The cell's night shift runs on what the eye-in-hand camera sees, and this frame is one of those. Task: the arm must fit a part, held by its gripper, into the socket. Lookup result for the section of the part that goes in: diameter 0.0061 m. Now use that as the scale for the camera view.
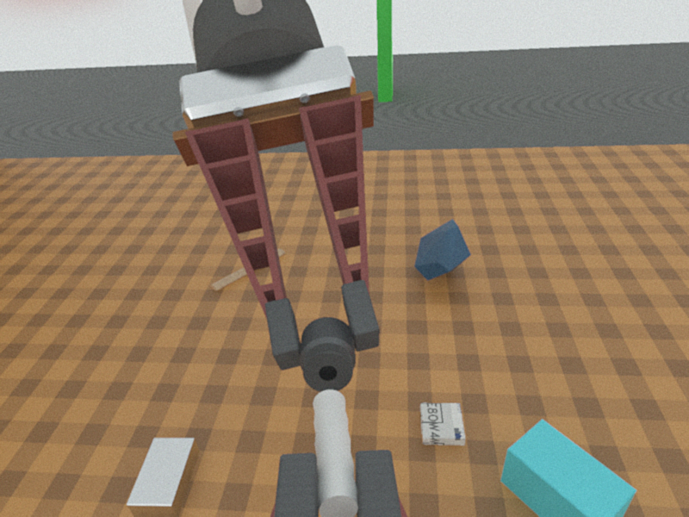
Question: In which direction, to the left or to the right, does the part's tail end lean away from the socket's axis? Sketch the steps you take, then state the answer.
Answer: Tip at [328, 393]
30 mm back along its center line: [334, 459]
If it were straight, that would be at [329, 459]
The difference has a component of 4.8 px to the right
At about 3.38 px/mm, that's 4.8 / 3.38 = 1.4 mm
Its tail end leans asin(1.4 / 30) = 3° that way, so its tip points to the left
So: right
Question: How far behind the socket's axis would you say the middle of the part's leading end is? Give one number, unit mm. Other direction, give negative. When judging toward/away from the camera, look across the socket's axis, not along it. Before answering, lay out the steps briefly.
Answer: Tip at [328, 393], socket at [327, 373]
Gap along the axis ≈ 9.0 mm
Pushed straight in, it lands at [328, 377]
Its miss has a component of 4.4 px away from the viewer
Scale that way ≈ 2.23 px/mm
Offset = 4.4 / 2.23 = 2.0 mm
So: 2.0
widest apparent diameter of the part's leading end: 17 px
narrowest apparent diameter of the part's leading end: 14 px
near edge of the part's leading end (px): [328, 386]
